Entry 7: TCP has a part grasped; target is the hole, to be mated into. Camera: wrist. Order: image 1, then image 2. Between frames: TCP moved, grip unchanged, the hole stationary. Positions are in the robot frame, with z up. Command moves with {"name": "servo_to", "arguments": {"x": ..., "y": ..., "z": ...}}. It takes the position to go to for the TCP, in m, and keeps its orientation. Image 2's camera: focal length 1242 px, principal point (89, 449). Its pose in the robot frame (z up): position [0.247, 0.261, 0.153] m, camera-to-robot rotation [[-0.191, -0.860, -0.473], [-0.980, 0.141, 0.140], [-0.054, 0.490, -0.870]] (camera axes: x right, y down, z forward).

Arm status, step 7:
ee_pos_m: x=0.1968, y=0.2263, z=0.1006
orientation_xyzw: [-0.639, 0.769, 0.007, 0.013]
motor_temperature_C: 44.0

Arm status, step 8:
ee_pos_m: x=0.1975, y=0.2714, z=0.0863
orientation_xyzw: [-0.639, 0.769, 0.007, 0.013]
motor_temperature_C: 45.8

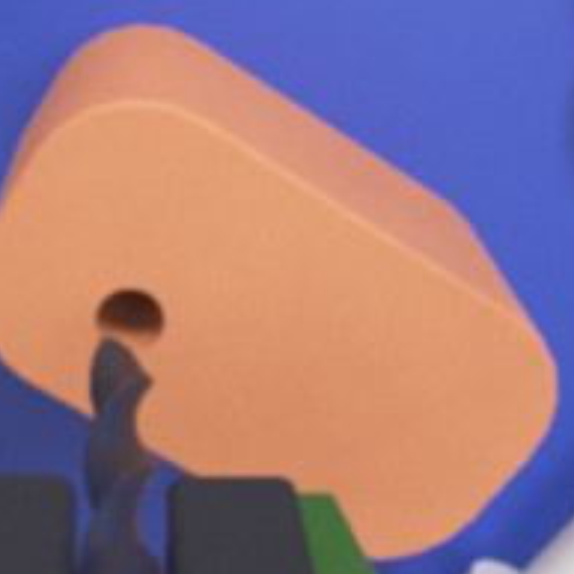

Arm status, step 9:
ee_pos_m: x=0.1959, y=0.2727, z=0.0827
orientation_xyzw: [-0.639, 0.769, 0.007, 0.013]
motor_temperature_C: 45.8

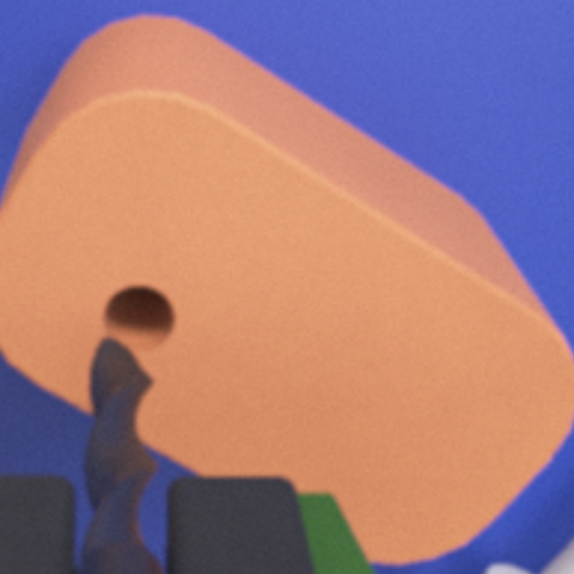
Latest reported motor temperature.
45.8 C
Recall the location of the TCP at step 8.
x=0.1975, y=0.2714, z=0.0863
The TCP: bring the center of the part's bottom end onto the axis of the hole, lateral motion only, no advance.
{"name": "servo_to", "arguments": {"x": 0.1969, "y": 0.2710, "z": 0.0827}}
